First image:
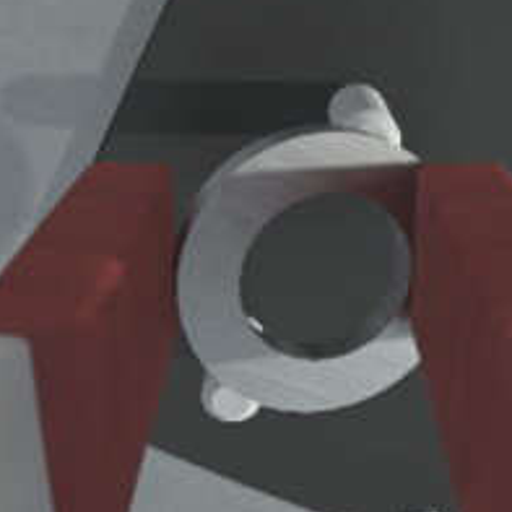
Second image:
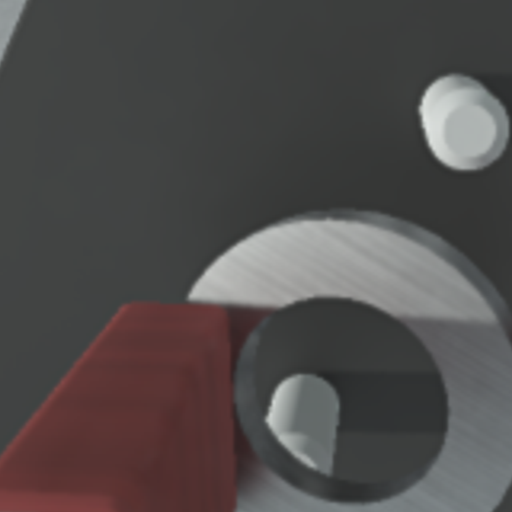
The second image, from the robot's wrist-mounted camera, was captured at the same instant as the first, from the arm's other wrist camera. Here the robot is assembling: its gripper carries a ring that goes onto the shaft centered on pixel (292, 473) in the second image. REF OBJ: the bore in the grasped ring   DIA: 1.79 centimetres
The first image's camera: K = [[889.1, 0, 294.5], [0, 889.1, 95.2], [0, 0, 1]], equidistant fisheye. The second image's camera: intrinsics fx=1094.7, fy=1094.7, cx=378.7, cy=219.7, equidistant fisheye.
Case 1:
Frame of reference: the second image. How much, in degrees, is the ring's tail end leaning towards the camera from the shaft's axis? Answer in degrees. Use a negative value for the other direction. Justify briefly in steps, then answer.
Leading end at (354, 385)
10 mm back along its center line: (314, 432)
If it were straight, that would be at (350, 431)
The difference has a component of 7.6 px away from the camera
At about 12.34 px/mm, that's 7.6 / 12.34 = 0.6 mm
Its tail end leans asin(0.6 / 10) = 3° that way, so its leading end points towards the camera
So: -3
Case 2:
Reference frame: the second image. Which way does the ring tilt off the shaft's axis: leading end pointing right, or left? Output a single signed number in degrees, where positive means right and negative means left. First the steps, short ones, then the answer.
Leading end at (354, 385)
10 mm back along its center line: (314, 432)
If it were straight, that would be at (350, 431)
The difference has a component of 34.5 px left
At about 13.46 px/mm, that's 34.5 / 13.46 = 2.6 mm
Its tail end leans asin(2.6 / 10) = 15° that way, so its leading end points right
So: 15
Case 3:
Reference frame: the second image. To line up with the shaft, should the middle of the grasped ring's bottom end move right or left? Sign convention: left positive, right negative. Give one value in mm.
4.2
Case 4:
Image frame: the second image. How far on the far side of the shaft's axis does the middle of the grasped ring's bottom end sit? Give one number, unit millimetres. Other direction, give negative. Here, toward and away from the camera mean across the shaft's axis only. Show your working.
The second image: leading end at (354, 385), shaft at (292, 473)
The first image: leading end at (315, 265), shaft at (369, 145)
Let g be the gap along the axis, d the offset away from the second image's camera, and s the offset to the right in the second image
s ≈ 4.2 mm
In the second image it looks -8.2 mm out along the axis: 0.43 g + 0.9 d - 0.04 s = -8.2
In the first image it looks 9.7 mm out along the axis: 0.26 g - 0.84 d - 0.48 s = 9.7
Solving: g = 6.4 mm, d = -12.0 mm
So: -12.0
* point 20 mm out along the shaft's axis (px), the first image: (390, 202)
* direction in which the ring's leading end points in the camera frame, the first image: [-0.27, -0.16, 0.95]
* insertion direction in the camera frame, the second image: [0.01, -0.20, 0.98]
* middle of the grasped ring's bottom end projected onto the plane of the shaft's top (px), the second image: (356, 360)
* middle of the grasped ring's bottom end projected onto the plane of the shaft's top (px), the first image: (313, 243)
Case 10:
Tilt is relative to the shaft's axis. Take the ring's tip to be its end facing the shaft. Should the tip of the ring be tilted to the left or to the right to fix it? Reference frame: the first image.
The tip should be tilted to the right.
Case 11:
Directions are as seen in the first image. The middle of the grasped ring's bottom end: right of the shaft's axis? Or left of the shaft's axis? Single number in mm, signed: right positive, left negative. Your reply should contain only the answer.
-8.0
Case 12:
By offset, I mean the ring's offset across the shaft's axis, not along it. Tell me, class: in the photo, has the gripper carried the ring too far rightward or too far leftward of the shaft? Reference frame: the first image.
It has carried it too far leftward.
